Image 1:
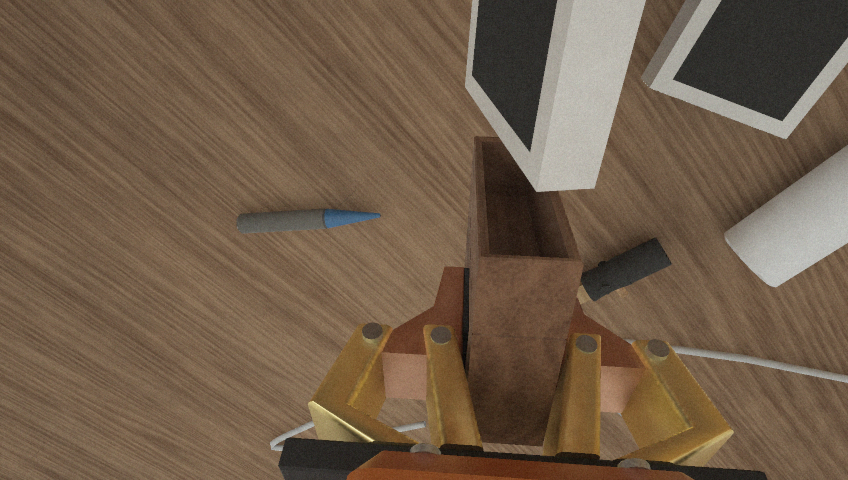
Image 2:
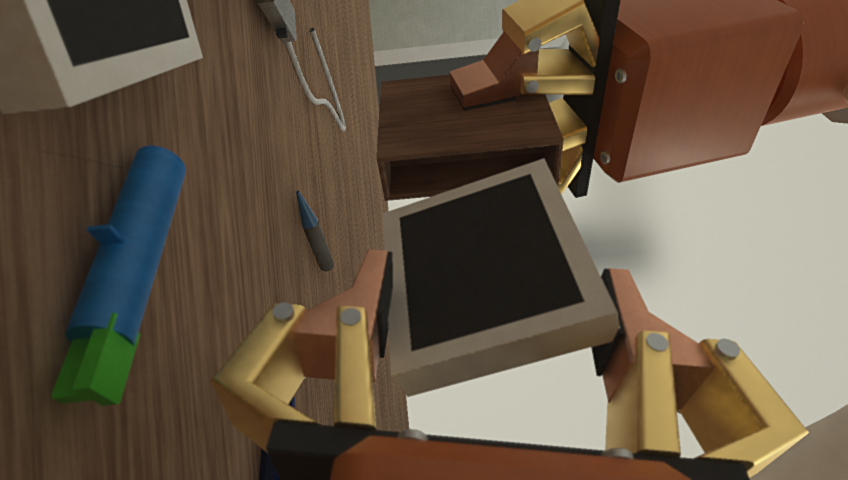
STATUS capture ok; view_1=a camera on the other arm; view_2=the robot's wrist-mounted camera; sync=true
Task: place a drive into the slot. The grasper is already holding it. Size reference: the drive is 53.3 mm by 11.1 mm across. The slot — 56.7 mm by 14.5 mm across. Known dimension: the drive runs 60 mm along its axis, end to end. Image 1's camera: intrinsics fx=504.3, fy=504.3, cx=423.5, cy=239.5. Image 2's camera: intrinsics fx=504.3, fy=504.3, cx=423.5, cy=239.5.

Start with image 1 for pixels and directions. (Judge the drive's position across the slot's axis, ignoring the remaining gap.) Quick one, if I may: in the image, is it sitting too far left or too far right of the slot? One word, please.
left
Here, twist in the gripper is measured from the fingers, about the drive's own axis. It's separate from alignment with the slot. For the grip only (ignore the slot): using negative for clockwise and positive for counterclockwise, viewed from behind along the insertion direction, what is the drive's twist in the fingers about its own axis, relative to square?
22°
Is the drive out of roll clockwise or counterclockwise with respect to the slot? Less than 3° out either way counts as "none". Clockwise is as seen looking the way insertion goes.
counterclockwise
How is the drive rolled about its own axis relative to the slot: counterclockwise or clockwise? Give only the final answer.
counterclockwise
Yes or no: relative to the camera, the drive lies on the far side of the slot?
Yes
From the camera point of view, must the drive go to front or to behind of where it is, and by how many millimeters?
To front, 2 mm
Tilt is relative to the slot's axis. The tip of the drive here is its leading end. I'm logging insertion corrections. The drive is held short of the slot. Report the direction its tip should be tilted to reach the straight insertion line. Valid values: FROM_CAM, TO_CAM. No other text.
TO_CAM
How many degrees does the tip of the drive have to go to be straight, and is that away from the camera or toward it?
4°, toward the camera
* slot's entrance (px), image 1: (516, 184)
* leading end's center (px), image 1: (517, 128)
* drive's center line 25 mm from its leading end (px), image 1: (537, 6)
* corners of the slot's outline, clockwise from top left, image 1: (481, 138), (534, 140), (570, 255), (490, 251)
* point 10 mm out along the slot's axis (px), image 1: (521, 143)
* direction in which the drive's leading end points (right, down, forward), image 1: [-0.04, 0.81, 0.59]
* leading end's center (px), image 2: (466, 199)
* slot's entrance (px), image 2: (470, 172)
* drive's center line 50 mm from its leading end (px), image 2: (496, 323)
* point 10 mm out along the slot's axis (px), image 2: (473, 191)
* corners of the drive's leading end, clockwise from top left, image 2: (382, 213), (544, 158), (550, 185), (395, 236)
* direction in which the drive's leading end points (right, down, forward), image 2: [-0.09, -0.68, 0.73]
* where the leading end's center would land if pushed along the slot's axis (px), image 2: (462, 175)
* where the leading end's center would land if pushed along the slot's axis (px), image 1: (511, 179)
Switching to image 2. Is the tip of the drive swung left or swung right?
It's swung left.
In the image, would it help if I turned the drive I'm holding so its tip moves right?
Yes
